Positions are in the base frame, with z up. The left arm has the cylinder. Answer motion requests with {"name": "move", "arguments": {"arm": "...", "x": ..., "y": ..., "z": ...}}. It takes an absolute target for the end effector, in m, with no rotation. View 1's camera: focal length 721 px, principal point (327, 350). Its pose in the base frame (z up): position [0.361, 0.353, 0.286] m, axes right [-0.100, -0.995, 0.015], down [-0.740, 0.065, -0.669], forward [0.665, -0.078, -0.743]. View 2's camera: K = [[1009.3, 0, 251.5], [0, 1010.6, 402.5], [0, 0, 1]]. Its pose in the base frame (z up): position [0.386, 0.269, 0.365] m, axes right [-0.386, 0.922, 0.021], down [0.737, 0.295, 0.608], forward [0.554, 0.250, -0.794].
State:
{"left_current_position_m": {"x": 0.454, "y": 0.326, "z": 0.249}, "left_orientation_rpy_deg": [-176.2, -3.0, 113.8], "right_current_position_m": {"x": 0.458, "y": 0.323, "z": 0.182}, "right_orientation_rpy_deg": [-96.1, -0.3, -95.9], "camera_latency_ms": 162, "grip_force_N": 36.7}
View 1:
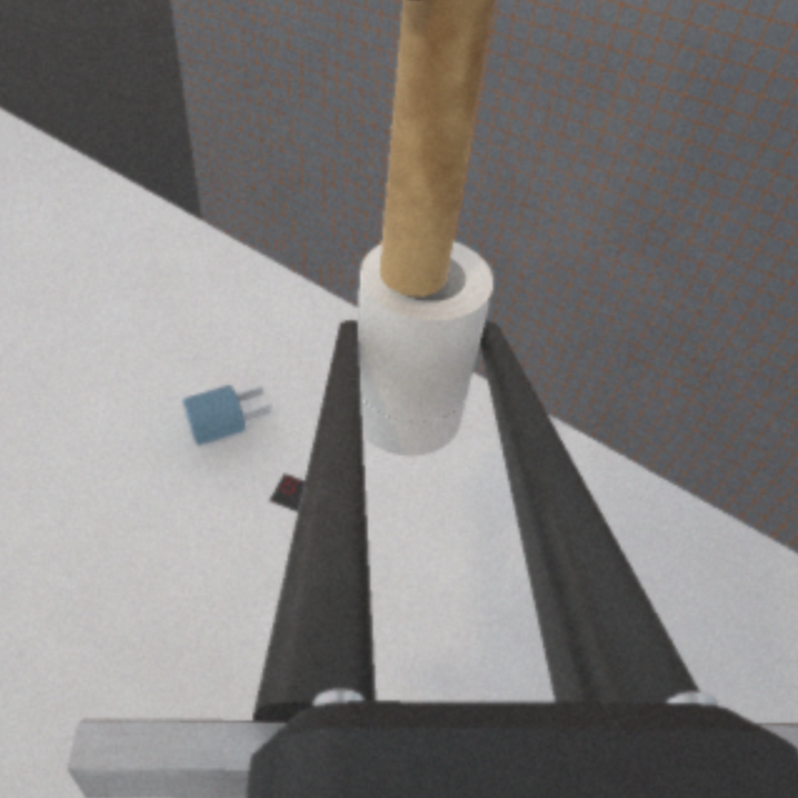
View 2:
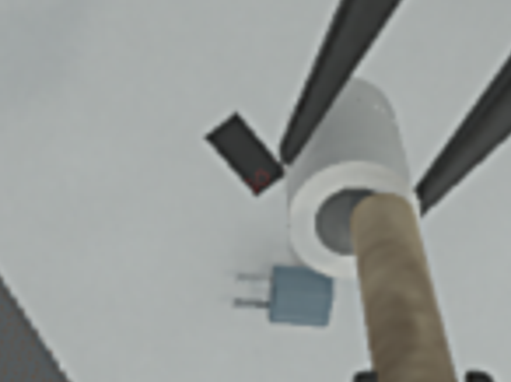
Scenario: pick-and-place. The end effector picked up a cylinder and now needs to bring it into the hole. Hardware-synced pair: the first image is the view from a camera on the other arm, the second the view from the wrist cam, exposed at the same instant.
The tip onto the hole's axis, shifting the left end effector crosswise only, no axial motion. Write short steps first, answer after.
Now at {"x": 0.454, "y": 0.326, "z": 0.249}
Move by {"x": 0.004, "y": -0.004, "z": 0.000}
x: 0.454 + 0.004 = 0.458
y: 0.326 - 0.004 = 0.322
z: 0.249 + 0.000 = 0.249
=> {"name": "move", "arguments": {"arm": "left", "x": 0.458, "y": 0.322, "z": 0.249}}
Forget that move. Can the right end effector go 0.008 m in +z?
{"name": "move", "arguments": {"arm": "right", "x": 0.458, "y": 0.323, "z": 0.190}}
